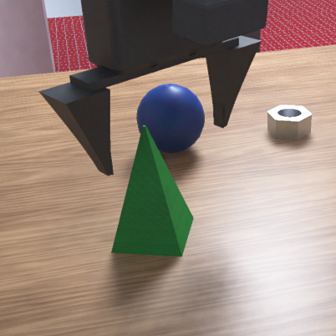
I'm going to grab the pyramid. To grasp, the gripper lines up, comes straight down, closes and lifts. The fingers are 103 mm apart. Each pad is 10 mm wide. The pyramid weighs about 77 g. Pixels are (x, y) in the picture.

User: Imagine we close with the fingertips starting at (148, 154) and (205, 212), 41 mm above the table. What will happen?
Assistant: It slips out as the fingers close.
